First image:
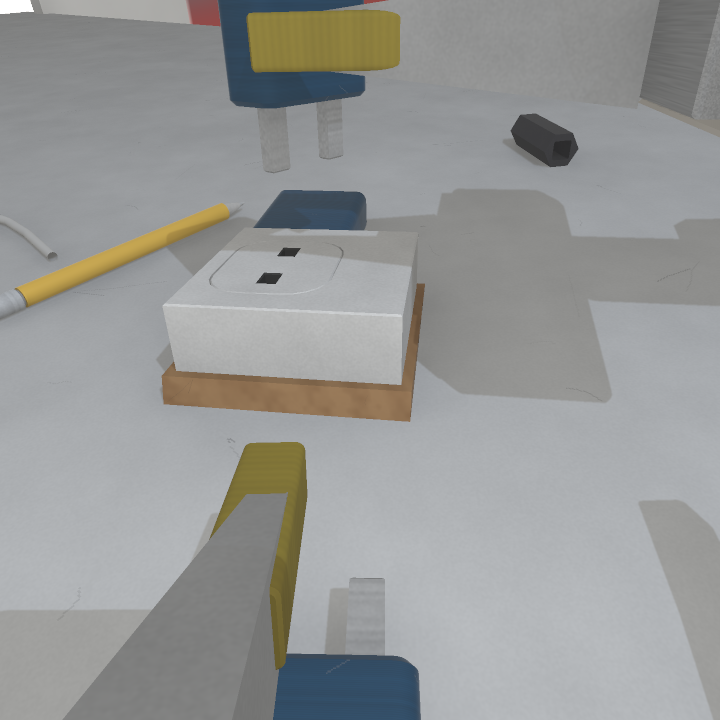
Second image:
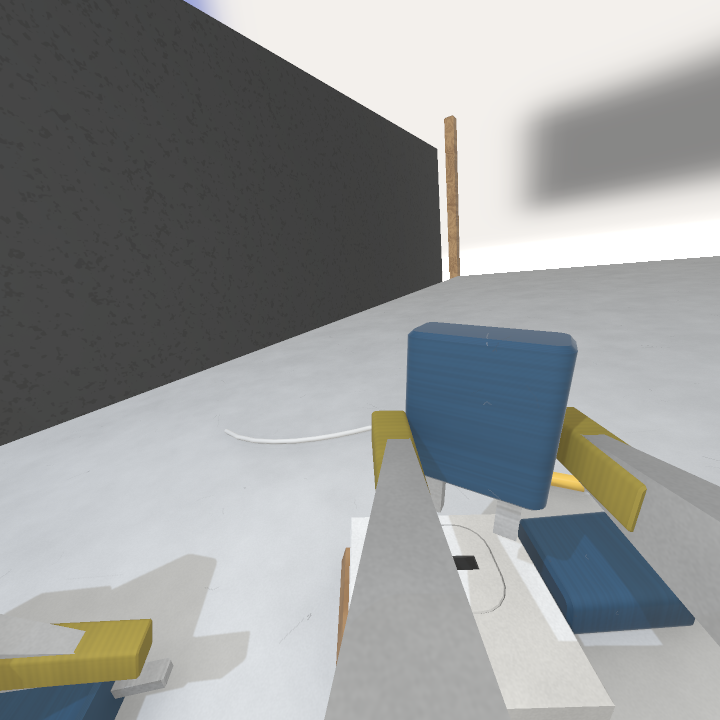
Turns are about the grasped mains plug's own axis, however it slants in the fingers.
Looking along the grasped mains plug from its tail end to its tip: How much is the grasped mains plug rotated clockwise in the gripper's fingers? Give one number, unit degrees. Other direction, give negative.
+31.2

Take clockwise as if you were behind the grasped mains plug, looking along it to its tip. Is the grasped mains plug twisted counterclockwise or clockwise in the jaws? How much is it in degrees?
Clockwise, 31.2 degrees

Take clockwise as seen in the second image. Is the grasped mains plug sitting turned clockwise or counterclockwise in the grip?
Clockwise

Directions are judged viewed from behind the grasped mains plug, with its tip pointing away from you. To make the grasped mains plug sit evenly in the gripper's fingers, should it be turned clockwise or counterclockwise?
Counterclockwise
